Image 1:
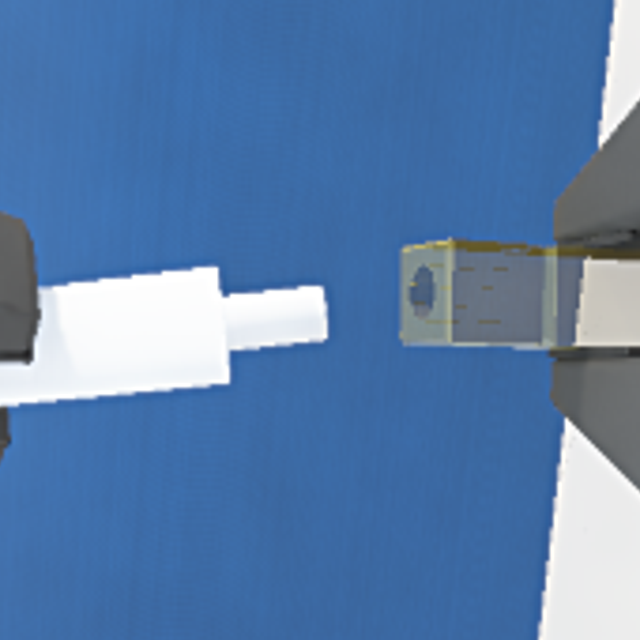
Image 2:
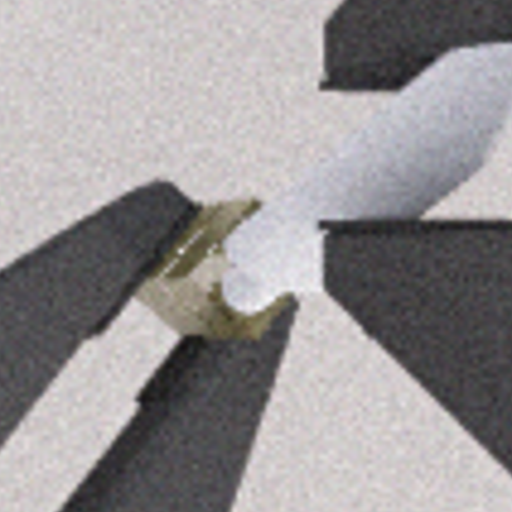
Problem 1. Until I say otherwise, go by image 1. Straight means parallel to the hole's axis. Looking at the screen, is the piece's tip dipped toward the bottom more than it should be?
No

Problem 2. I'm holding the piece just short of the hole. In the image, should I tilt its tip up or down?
Down

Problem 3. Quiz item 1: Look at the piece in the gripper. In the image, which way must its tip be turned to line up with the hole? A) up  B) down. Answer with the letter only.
B

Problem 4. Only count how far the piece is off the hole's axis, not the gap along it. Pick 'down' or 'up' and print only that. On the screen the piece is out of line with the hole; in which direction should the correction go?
up

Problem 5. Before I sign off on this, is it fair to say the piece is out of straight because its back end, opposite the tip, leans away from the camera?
Yes

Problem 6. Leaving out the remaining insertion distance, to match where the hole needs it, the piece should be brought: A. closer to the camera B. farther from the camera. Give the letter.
B

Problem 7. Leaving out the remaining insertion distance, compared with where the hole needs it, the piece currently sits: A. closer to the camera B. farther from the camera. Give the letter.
A

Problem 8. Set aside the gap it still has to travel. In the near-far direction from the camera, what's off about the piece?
It's too near the camera.
